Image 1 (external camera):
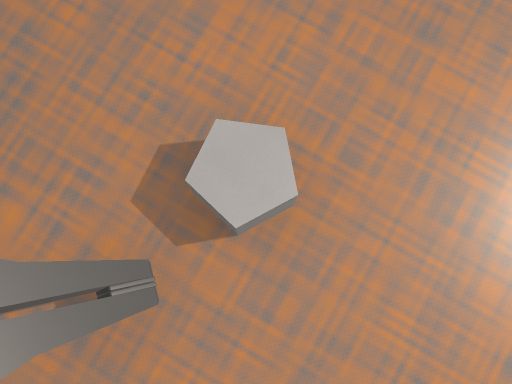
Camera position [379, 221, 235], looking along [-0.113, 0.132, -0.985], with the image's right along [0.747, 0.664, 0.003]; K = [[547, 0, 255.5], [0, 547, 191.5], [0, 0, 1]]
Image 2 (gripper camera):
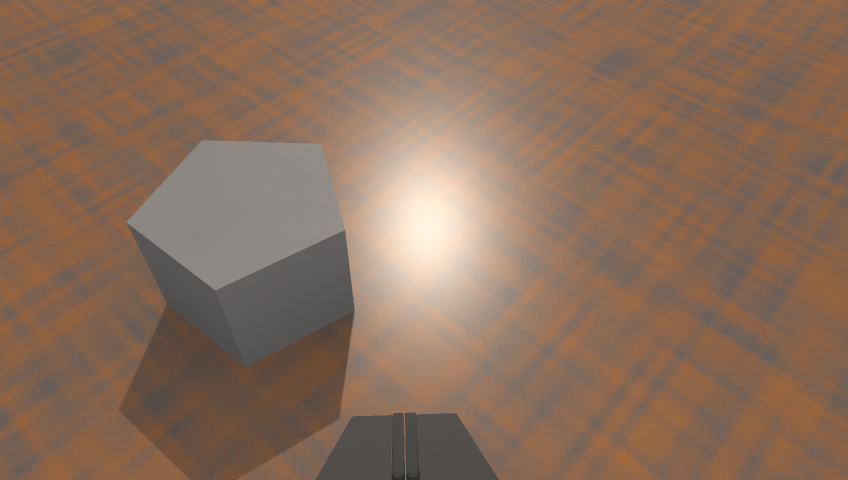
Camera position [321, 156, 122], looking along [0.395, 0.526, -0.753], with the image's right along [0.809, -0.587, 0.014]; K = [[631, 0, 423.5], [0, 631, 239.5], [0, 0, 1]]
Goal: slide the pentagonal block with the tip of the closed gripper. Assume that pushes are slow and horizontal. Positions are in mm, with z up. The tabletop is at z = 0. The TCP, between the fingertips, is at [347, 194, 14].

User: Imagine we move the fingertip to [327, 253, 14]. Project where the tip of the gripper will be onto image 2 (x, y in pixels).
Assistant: [174, 281]

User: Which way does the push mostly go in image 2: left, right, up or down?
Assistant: left

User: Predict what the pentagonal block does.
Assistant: It slides, and turns clockwise by about 45° (seen from above).

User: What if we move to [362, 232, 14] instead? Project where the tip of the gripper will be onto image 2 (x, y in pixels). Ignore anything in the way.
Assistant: [363, 272]
